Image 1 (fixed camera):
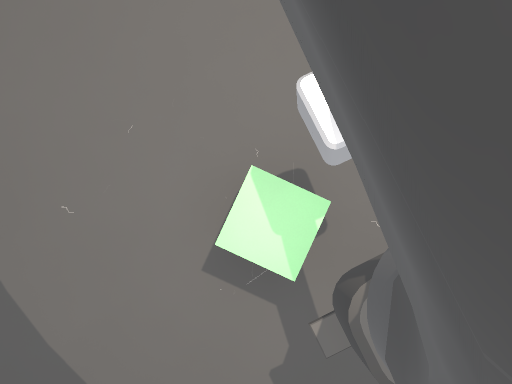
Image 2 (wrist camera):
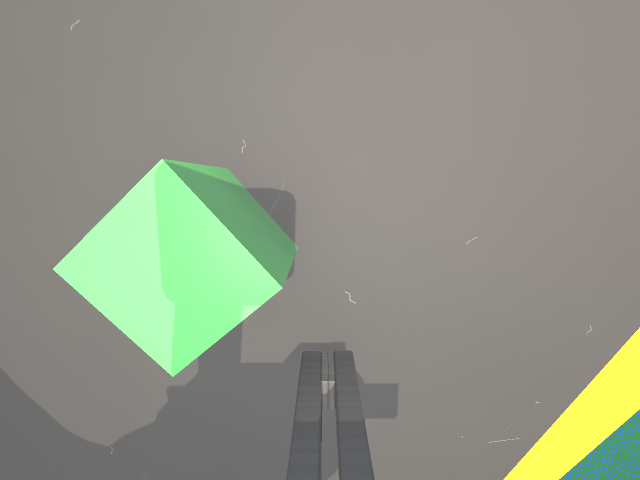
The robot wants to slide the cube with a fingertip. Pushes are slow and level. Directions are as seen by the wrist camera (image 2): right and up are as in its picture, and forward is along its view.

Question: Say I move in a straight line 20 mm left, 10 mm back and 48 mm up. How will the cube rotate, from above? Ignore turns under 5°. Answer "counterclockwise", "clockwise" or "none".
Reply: counterclockwise

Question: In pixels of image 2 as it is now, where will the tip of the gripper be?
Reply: (276, 252)

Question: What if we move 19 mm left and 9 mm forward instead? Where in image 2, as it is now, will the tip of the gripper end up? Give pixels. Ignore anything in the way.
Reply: (285, 354)

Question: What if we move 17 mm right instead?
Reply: (367, 363)
